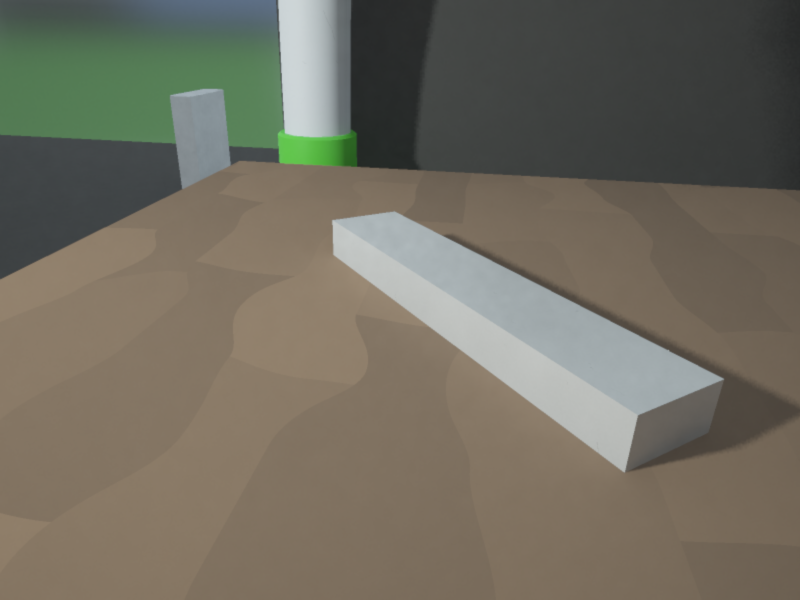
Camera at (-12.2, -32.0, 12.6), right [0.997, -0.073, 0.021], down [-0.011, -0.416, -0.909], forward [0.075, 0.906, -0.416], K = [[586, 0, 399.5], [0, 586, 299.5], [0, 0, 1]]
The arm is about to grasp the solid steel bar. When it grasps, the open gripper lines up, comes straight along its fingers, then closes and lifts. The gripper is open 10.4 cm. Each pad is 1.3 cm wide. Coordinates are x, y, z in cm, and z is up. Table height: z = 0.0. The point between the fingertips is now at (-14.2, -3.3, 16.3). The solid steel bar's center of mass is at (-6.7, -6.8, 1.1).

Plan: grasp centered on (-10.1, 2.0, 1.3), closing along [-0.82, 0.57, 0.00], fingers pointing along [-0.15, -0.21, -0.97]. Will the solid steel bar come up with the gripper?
No
